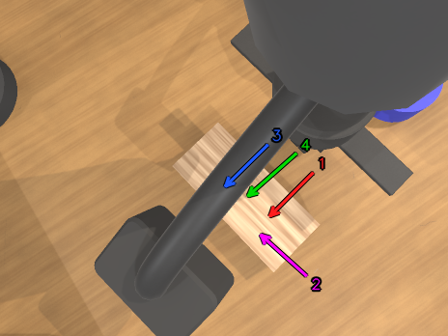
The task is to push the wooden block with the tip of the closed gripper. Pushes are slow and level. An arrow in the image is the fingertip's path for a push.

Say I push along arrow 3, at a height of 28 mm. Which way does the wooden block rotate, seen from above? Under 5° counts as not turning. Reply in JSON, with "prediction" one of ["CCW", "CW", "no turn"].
{"prediction": "CCW"}
